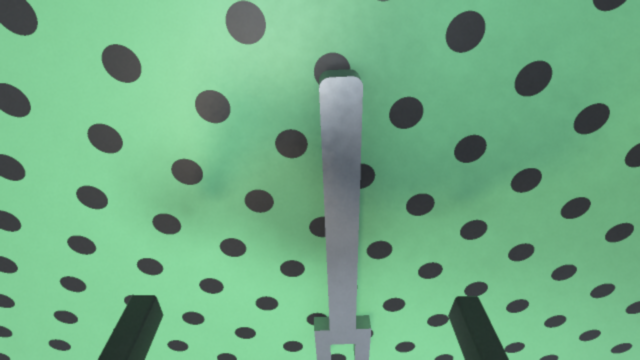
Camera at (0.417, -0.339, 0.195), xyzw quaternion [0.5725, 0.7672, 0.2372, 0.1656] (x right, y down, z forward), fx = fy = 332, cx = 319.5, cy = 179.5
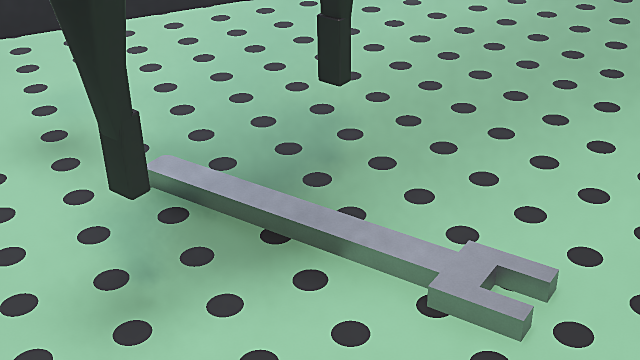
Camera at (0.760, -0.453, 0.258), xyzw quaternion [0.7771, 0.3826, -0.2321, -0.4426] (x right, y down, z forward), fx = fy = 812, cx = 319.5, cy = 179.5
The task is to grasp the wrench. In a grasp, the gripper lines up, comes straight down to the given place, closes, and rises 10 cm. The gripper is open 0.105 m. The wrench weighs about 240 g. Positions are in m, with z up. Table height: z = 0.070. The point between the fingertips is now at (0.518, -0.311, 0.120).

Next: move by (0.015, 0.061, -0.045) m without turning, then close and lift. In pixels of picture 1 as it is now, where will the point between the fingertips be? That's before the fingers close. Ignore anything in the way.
(412, 268)

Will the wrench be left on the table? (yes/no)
no
